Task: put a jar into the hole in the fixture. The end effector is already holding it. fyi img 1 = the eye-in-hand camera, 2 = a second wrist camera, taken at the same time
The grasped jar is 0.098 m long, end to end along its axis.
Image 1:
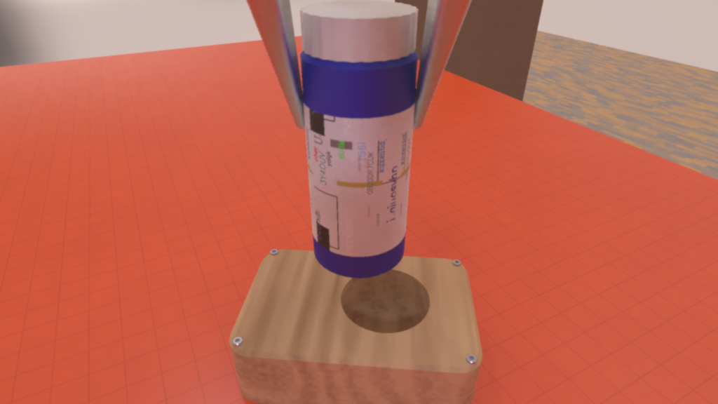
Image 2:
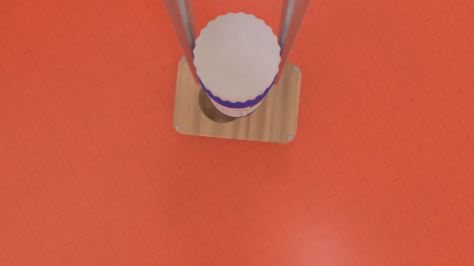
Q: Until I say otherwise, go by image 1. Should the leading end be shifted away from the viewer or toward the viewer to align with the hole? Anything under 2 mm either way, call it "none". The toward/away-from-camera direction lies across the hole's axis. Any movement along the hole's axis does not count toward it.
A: none

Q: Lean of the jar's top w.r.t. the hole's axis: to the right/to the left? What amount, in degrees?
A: 0.0°
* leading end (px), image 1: (358, 250)
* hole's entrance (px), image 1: (385, 298)
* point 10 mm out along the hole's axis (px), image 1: (385, 282)
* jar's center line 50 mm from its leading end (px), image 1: (358, 146)
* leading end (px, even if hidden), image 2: (237, 92)
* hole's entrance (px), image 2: (222, 98)
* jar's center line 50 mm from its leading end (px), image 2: (237, 79)
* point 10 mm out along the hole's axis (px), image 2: (222, 97)
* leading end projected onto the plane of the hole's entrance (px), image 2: (237, 98)
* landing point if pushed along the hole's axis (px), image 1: (358, 299)

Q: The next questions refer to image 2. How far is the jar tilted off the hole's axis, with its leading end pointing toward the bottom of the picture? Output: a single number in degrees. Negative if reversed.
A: 0.0
